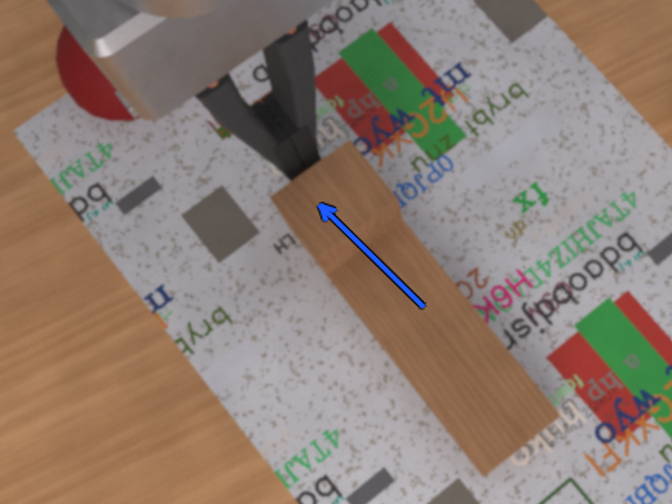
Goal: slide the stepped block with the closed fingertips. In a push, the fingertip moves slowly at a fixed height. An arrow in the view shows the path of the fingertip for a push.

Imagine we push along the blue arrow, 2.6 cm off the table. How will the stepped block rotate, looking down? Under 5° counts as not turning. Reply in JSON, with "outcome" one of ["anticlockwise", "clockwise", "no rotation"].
{"outcome": "no rotation"}
